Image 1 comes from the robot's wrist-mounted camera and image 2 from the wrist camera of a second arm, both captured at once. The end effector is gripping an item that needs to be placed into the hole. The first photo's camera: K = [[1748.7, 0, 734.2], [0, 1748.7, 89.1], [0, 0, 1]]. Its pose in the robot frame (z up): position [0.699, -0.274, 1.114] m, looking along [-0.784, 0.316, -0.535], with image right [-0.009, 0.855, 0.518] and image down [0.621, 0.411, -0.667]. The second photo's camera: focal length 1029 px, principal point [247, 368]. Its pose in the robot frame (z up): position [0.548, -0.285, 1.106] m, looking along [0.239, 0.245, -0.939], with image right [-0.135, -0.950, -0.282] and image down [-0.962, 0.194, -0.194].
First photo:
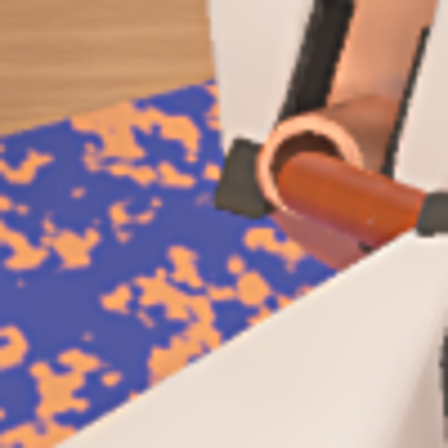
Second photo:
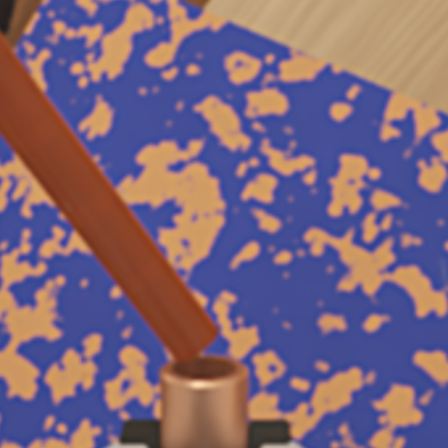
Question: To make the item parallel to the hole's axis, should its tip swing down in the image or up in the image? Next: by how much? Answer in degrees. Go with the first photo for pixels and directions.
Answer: Down, 3.0°
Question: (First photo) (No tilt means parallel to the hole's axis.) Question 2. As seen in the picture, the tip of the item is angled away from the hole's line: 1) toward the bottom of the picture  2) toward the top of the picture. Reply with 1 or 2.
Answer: 2
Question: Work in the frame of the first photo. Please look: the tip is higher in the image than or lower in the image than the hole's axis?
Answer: Lower
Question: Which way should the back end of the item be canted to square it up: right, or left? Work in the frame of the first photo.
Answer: It should be canted left.
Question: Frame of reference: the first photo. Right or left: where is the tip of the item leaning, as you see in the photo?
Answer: left
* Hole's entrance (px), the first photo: [308, 168]
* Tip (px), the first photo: [308, 184]
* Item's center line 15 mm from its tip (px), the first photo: [375, 210]
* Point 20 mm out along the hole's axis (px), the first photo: [253, 196]
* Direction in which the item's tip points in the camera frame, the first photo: [-0.58, -0.11, 0.81]
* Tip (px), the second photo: [196, 344]
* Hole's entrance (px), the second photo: [204, 367]
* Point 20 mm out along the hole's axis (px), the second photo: [202, 186]
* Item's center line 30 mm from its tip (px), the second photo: [24, 116]
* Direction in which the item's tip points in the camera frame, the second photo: [0.55, 0.74, 0.39]
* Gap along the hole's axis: 2.4 mm
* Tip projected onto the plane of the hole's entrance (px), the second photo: [197, 365]
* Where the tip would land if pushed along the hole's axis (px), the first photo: [314, 180]
